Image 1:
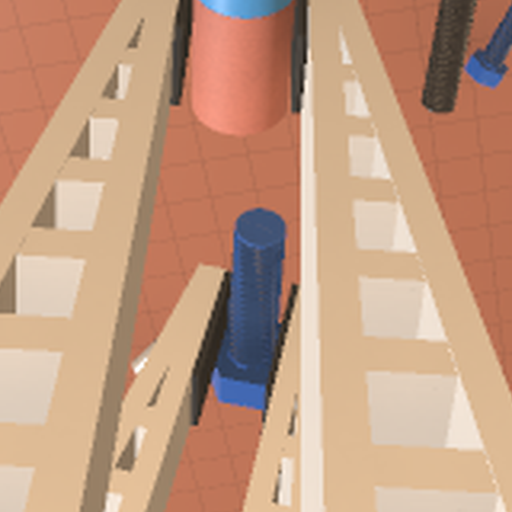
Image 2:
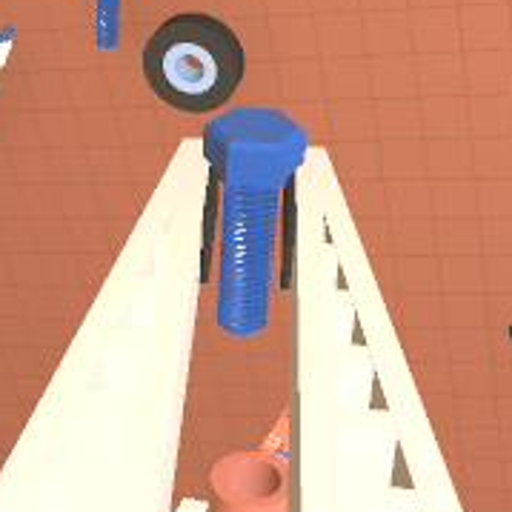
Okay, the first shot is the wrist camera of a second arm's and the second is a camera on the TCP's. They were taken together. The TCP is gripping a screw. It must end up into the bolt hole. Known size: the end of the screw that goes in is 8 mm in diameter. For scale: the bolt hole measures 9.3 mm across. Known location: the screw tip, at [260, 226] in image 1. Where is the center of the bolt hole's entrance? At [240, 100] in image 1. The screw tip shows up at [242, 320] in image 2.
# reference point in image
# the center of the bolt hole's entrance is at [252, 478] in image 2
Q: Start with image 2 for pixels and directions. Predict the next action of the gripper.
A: Swing the screw's rear end 4° away from the camera, pivoting on its leading end. Move the screw 3 mm right and 3 mm towards the camera. Then guide it straight in.
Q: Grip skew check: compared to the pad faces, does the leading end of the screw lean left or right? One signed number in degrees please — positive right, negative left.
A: 0
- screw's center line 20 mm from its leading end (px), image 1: [253, 320]
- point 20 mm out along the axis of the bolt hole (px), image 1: [235, 203]
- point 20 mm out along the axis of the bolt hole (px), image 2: [260, 371]
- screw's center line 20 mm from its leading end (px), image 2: [250, 205]
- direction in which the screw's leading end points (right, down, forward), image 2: [-0.07, 0.91, 0.41]
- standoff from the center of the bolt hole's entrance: 27 mm
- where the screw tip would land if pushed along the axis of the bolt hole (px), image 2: [232, 465]
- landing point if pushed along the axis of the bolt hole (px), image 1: [268, 90]
